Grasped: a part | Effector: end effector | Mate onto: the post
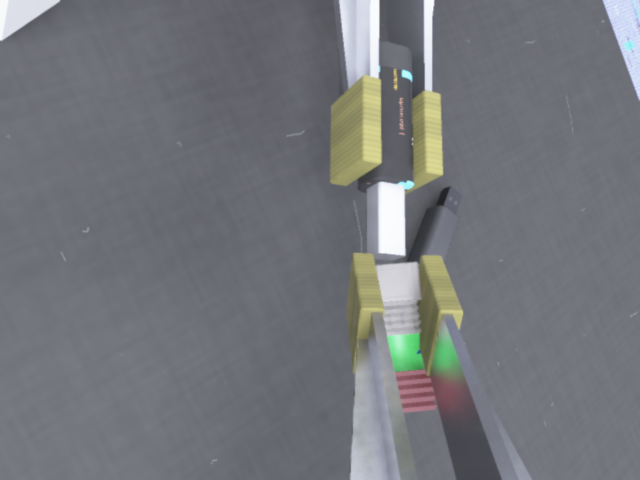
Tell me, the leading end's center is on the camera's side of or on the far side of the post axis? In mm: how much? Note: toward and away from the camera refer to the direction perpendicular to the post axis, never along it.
1.3 mm to the far side

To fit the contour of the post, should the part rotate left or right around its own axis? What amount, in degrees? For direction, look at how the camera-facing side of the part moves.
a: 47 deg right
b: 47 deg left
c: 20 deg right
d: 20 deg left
c

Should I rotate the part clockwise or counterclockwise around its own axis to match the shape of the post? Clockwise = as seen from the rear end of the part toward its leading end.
clockwise

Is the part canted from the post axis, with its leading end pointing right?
no

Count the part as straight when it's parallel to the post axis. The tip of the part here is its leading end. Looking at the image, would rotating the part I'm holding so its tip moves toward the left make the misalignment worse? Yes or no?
Yes

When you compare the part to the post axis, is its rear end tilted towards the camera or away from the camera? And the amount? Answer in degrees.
4 deg away

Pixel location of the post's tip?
(385, 256)

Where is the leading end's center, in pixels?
(391, 266)

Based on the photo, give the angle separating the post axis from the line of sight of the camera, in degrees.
78

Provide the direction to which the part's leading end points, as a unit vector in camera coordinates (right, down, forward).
[-0.09, -0.98, 0.18]

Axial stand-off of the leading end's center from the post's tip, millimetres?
2.8 mm

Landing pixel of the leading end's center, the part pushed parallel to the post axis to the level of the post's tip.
(391, 257)

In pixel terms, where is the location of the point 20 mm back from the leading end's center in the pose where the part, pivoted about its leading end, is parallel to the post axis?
(392, 330)

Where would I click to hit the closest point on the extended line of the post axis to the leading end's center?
(385, 265)
